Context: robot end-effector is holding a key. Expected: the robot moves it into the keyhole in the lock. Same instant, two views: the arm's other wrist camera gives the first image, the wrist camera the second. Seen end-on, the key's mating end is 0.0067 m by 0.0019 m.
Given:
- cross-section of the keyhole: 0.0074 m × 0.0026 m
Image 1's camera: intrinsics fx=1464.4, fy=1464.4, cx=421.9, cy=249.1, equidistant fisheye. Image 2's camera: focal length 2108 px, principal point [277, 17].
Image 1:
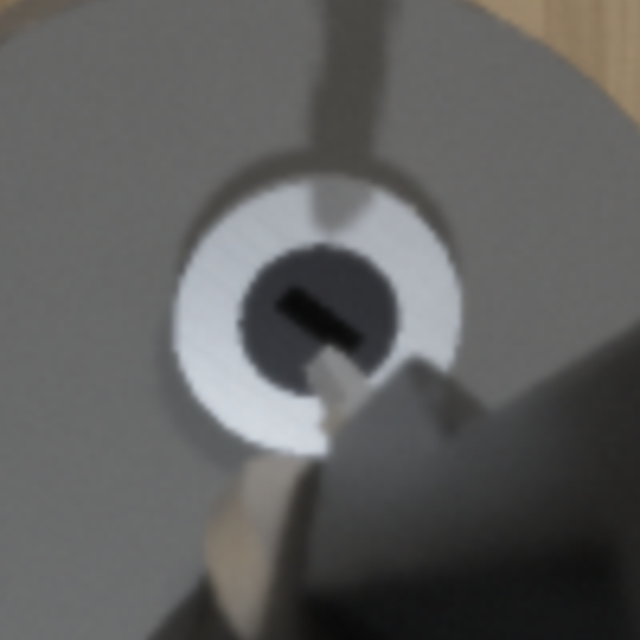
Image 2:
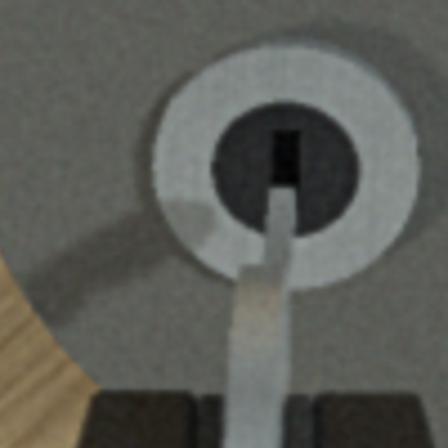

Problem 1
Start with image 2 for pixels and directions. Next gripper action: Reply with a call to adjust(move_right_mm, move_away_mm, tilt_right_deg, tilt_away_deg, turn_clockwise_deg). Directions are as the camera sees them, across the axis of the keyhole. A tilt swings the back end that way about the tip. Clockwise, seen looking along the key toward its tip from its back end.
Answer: adjust(-0.1, 0.0, 0, 0, 0)

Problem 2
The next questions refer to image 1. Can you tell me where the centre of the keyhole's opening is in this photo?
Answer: [319, 322]

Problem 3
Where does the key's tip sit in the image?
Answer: [331, 361]

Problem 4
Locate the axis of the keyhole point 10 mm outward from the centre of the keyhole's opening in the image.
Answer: [335, 369]

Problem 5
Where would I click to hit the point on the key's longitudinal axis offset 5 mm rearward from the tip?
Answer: [340, 387]

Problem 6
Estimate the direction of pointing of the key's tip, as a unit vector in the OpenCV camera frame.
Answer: [-0.18, -0.29, 0.94]

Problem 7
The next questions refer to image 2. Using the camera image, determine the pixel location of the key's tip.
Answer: [283, 210]

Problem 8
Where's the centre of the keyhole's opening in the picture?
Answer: [285, 170]

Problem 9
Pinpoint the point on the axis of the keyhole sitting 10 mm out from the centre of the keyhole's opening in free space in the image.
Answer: [280, 220]

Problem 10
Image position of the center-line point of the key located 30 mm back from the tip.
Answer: [265, 395]

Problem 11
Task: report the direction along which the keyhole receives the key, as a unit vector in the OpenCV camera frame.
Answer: [0.04, -0.33, 0.94]

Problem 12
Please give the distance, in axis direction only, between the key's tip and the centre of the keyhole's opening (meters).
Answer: 0.0080 m

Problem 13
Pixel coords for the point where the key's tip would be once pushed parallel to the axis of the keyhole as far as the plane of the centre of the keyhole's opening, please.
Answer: [287, 170]

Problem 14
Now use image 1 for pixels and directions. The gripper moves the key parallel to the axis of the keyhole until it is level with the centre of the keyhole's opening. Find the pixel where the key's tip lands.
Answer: [318, 323]
